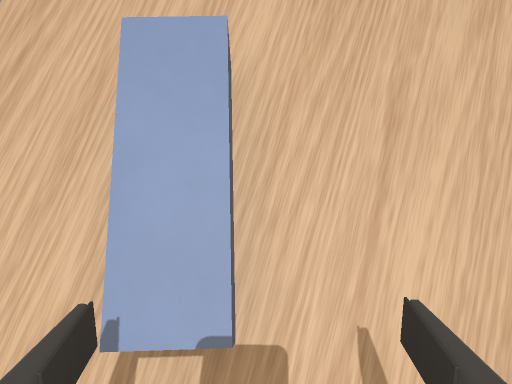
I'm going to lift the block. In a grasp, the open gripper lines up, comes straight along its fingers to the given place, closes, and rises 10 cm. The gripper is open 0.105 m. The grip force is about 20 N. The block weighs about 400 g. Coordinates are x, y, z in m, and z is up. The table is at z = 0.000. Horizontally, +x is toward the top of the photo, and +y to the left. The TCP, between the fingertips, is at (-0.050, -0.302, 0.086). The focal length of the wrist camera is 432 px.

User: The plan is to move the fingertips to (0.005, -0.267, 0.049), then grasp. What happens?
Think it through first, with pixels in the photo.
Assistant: Open fingertips: (60, 196) and (288, 194)
Their height above the table: 0.049 m
Way in: clear.
The fingers overlap it by 0.005 m from their tips.
Width at the pads: 0.055 m
Once gripped, the pads press on it head-on.
Weight: about 400 g
Center of mass: (178, 180)
The pads can hold that.
Answer: It's held firmly, and lifts cleanly.
